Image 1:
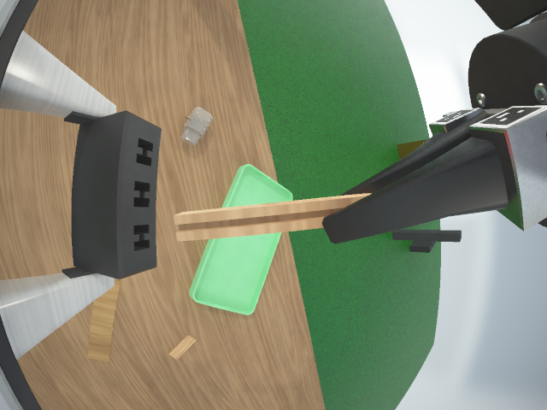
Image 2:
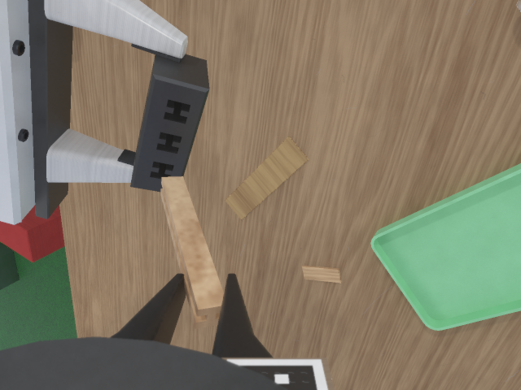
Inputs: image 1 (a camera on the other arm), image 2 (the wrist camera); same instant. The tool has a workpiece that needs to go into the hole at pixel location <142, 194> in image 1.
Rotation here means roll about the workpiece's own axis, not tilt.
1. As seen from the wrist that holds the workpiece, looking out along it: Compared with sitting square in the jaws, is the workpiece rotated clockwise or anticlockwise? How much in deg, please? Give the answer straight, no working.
11 degrees clockwise
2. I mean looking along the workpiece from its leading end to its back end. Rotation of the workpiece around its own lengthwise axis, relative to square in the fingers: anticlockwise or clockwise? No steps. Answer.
anticlockwise
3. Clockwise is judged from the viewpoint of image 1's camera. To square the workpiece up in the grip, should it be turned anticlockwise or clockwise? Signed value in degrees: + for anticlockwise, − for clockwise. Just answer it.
11
